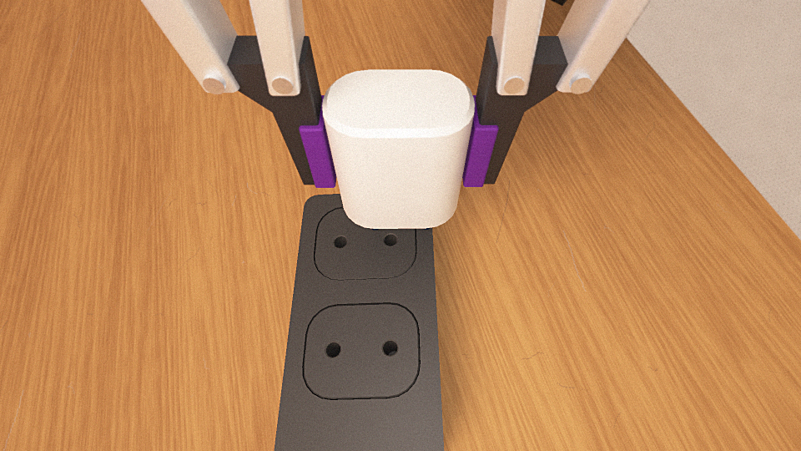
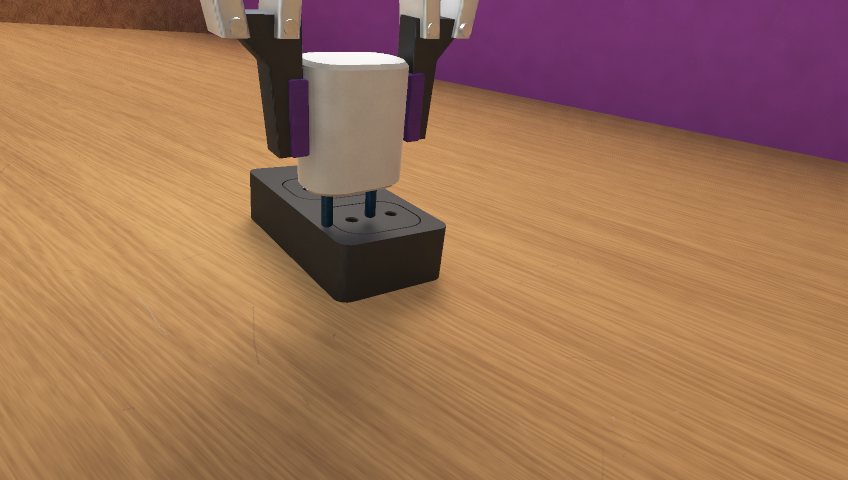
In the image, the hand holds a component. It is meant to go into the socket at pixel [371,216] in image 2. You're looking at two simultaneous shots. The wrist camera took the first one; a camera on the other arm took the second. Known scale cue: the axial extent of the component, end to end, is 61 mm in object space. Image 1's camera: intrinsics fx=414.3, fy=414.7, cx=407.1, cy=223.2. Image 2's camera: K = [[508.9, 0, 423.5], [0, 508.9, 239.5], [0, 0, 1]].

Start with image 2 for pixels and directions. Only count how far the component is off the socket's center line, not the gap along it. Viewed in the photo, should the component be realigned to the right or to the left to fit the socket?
Right
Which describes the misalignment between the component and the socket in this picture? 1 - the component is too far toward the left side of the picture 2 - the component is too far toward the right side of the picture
1
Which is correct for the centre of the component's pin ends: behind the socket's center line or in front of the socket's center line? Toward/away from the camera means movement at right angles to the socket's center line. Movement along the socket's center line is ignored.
In front
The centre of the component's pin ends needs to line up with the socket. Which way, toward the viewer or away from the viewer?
Away
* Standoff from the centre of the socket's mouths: 2.0 mm
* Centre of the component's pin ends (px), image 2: (349, 220)
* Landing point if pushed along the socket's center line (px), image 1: (401, 228)
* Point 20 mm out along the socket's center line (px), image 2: (375, 169)
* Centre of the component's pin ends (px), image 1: (400, 225)
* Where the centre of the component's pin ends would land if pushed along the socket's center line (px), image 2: (348, 225)
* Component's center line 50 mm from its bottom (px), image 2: (353, 91)
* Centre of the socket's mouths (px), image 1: (365, 240)
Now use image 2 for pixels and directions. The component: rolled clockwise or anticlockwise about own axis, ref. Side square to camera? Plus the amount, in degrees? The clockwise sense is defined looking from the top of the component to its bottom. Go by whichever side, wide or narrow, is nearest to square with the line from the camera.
Anticlockwise, 30°
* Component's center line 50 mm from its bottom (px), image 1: (399, 129)
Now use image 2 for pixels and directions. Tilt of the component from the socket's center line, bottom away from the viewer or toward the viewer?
Away
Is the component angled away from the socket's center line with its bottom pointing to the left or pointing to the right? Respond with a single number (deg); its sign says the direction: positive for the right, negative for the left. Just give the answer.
1
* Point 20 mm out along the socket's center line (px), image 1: (356, 213)
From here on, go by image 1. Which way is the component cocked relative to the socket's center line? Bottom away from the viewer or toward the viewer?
Toward
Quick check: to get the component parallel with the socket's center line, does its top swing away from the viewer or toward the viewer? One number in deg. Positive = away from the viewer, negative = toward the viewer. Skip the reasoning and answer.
-3
